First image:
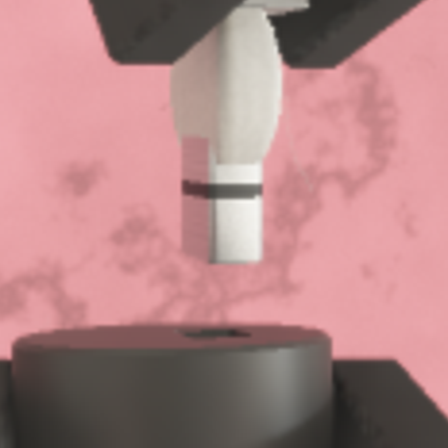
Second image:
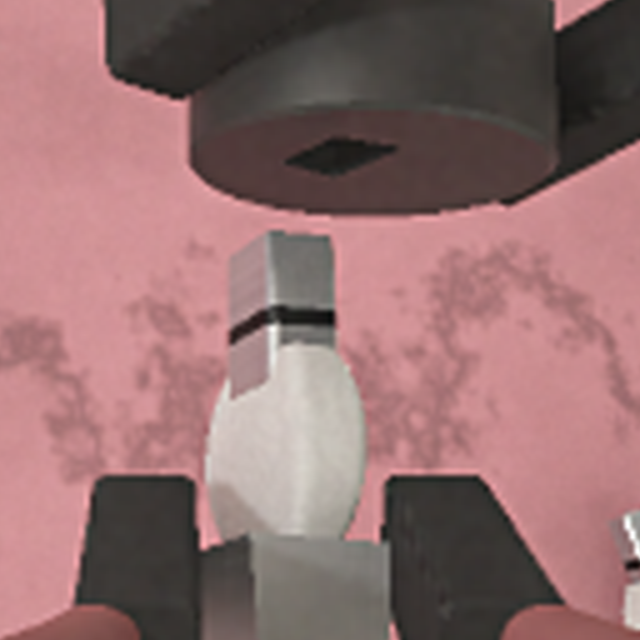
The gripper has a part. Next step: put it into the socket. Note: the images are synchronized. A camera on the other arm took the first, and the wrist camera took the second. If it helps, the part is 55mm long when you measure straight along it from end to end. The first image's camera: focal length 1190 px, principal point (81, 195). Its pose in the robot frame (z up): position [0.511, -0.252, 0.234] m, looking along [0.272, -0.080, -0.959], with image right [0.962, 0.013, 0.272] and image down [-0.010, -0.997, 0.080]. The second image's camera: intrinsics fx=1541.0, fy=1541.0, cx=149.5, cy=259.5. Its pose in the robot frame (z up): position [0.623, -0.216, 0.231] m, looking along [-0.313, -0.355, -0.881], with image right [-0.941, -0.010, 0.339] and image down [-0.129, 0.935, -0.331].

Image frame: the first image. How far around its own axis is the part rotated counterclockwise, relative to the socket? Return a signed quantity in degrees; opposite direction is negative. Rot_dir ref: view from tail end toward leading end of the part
5
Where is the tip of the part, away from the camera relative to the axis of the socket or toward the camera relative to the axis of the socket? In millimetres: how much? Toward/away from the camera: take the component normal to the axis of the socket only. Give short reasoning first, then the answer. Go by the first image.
The first image: leading end at (222, 258), socket at (214, 333)
The second image: leading end at (276, 249), socket at (338, 156)
Let g be the gap along the axis, d the offset away from the first image's camera, and s the offset to the right in the first image
s ≈ 1.2 mm
In the first image it looks 8.8 mm out along the axis: 1.0 g + 0.08 d = 8.8
In the second image it looks -5.7 mm across the axis (right is positive): -0.75 d - 0.67 s = -5.7
Solving: g = 8.3 mm, d = 6.5 mm
Answer: away, 6.5 mm
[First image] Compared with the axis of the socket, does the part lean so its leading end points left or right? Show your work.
Leading end at (222, 258)
20 mm back along its center line: (222, 89)
If it were straight, that would be at (216, 90)
The difference has a component of 5.6 px right
At about 8.6 px/mm, that's 5.6 / 8.6 = 0.7 mm
Its tail end leans asin(0.7 / 20) = 2° that way, so its leading end points left
Answer: left
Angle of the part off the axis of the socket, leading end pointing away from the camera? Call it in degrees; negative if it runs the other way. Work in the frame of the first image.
6
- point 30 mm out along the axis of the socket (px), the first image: (205, 68)
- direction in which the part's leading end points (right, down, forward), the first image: [0.01, 1.00, 0.07]
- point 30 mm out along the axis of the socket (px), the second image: (333, 473)
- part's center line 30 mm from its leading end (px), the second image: (286, 563)
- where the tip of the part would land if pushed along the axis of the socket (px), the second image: (278, 167)
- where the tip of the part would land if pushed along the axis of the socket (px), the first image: (224, 328)
